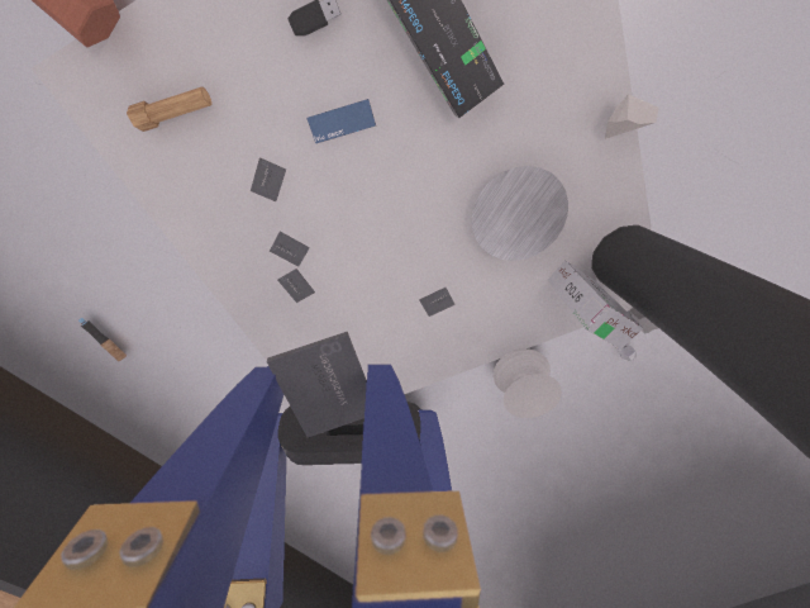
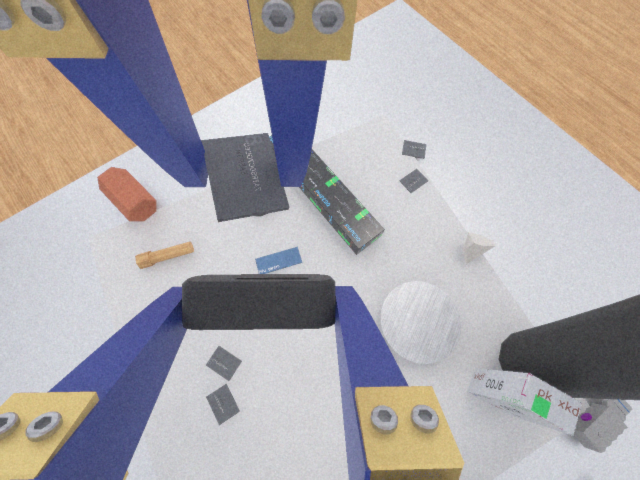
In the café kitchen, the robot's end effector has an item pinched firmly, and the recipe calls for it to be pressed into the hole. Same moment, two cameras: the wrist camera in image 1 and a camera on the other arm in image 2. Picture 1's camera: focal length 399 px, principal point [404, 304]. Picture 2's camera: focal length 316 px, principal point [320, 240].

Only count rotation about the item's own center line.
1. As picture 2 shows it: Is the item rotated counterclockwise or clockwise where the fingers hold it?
Clockwise

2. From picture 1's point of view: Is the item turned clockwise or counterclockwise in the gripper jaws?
Counterclockwise

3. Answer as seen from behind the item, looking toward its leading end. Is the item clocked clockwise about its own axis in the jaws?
No
